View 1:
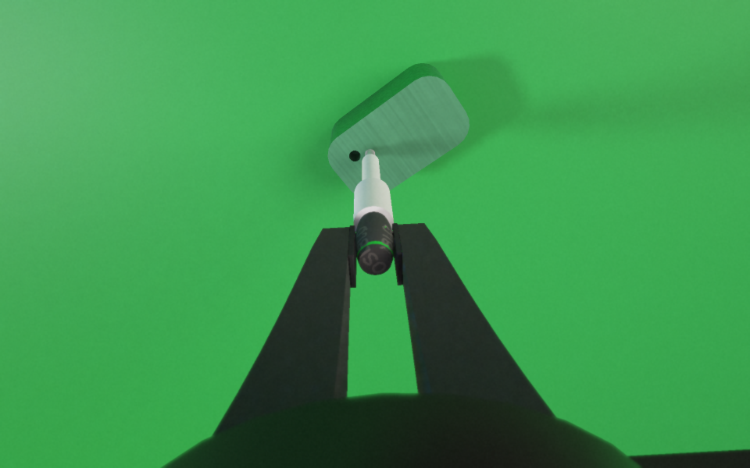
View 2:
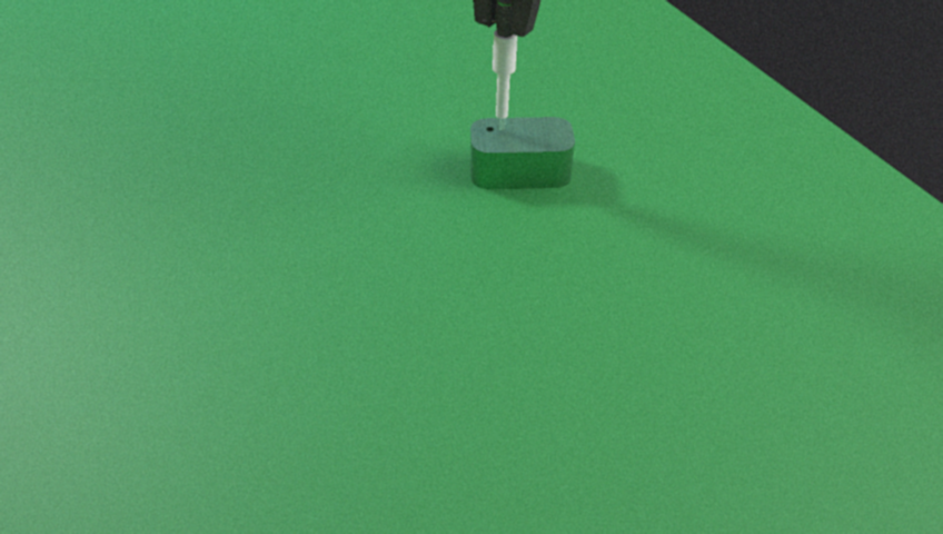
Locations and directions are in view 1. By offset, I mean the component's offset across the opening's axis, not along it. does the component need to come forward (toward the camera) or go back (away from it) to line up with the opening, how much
back, 2 mm
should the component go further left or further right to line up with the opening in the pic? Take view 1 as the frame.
further left
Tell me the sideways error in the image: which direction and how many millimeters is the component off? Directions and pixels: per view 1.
Right, 6 mm
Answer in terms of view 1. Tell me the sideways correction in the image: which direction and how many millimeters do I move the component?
Left, 6 mm
